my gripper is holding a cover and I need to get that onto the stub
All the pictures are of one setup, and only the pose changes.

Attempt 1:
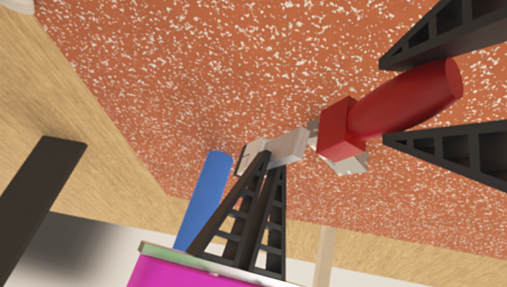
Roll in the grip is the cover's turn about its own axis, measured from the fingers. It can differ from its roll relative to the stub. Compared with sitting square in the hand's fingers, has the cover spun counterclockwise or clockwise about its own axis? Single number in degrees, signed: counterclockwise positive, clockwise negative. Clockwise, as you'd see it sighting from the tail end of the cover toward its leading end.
-25.5

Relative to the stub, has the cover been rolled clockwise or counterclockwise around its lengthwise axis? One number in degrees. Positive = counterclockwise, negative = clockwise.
1.8

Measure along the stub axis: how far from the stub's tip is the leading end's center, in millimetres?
26 mm

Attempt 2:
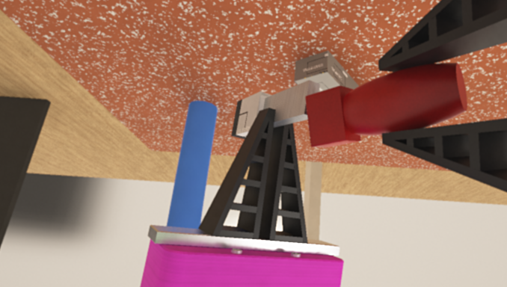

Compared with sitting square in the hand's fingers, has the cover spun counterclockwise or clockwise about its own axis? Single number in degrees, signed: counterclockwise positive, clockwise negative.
-1.3

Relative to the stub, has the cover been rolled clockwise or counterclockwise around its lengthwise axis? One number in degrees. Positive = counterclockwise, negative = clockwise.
13.8

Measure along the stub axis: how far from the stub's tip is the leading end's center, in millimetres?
4 mm
